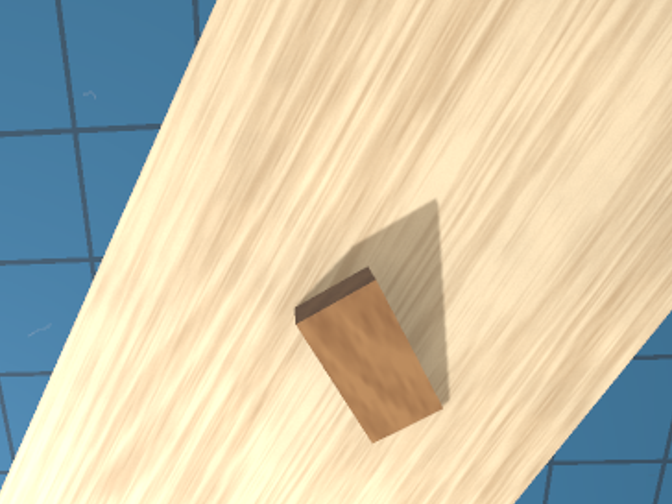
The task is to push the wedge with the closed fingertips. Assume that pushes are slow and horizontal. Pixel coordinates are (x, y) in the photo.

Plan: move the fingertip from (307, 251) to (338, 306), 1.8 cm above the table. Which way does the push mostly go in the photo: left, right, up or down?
down

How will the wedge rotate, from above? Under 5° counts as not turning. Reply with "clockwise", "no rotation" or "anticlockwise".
no rotation
